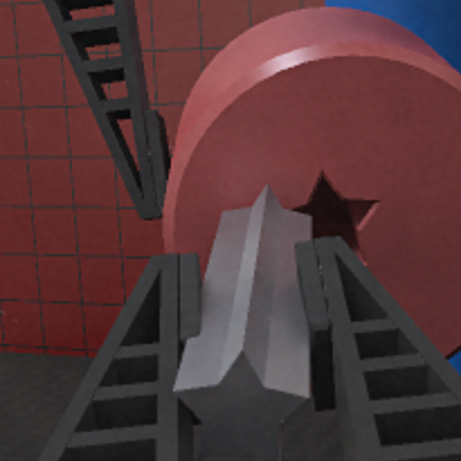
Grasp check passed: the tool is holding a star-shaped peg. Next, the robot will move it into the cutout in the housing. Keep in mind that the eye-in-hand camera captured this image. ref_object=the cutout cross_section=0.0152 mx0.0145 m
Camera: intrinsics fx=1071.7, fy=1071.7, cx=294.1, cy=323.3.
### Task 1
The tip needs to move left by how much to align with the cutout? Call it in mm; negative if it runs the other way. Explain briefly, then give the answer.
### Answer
Tip at [266, 227], cutout at [328, 226]
Gap along the axis ≈ 2.3 mm
Pushed straight in, it lands at [266, 222]
Its miss has a component of 60.9 px left
Scale that way ≈ 6.46 px/mm
Offset = 60.9 / 6.46 = 9.4 mm
Final answer: -9.4

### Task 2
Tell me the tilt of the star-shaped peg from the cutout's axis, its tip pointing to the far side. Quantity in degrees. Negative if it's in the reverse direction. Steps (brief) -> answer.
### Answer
Tip at [266, 227]
50 mm back along its center line: [246, 366]
If it were straight, that would be at [280, 369]
The difference has a component of 8.0 px to the near side
At about 8.25 px/mm, that's 8.0 / 8.25 = 1.0 mm
Its tail end leans asin(1.0 / 50) = 1° that way, so its tip points to the far side
Final answer: 1

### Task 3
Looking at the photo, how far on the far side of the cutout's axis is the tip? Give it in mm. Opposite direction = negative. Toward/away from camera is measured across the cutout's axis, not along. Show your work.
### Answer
Tip at [266, 227], cutout at [328, 226]
Gap along the axis ≈ 2.3 mm
Pushed straight in, it lands at [266, 222]
Its miss has a component of 14.9 px to the near side
Scale that way ≈ 6.16 px/mm
Offset = 14.9 / 6.16 = 2.4 mm
Final answer: -2.4

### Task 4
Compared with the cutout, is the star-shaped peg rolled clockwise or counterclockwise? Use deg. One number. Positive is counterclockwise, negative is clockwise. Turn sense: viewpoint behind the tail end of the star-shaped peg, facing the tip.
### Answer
-10

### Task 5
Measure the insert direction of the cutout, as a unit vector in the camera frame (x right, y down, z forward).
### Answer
[-0.06, -0.39, 0.92]

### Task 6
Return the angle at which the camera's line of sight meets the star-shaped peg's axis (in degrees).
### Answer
18°

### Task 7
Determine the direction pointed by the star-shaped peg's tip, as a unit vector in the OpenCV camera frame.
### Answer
[0.02, -0.39, 0.92]

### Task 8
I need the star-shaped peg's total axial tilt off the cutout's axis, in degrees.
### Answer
4°
